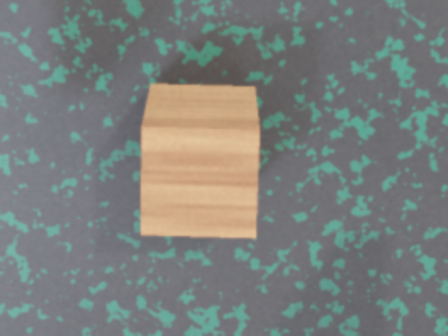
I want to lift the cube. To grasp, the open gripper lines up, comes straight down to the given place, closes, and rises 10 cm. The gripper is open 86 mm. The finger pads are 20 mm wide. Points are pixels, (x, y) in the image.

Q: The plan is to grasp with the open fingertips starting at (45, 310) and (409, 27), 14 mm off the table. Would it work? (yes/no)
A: yes
